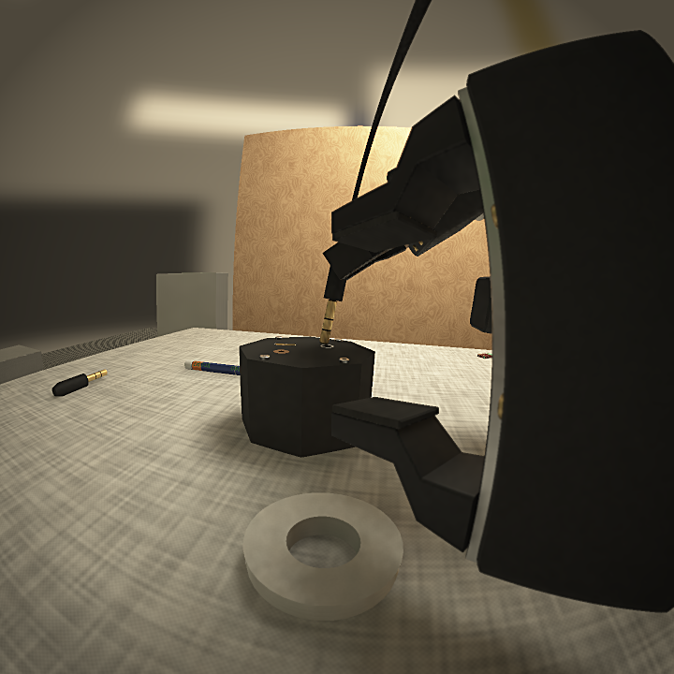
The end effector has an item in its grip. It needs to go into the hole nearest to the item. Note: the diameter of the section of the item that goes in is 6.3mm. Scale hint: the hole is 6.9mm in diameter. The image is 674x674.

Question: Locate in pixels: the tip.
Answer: [323, 343]
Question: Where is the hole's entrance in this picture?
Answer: [327, 346]
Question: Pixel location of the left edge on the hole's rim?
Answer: [322, 346]
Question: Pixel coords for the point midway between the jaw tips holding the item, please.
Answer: [335, 267]
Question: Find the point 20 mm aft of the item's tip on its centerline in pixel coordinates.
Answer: [329, 314]
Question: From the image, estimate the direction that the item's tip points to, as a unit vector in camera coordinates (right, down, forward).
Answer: [-0.20, 0.97, 0.13]
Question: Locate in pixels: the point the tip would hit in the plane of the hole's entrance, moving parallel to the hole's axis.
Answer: [323, 345]
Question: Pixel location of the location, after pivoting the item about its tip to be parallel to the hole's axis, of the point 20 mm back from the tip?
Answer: [325, 314]
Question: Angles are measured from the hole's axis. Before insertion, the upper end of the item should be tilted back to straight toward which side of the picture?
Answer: Left
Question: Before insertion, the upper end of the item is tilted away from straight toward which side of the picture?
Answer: Right
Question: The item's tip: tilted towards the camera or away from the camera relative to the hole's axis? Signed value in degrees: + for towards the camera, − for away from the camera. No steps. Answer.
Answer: 3
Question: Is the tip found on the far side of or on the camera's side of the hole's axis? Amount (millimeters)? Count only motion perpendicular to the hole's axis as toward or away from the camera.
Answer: Can't tell exactly from this view: somewhere between 2 mm to the camera's side and 12 mm to the far side. I'd look again from closer, or from another side.
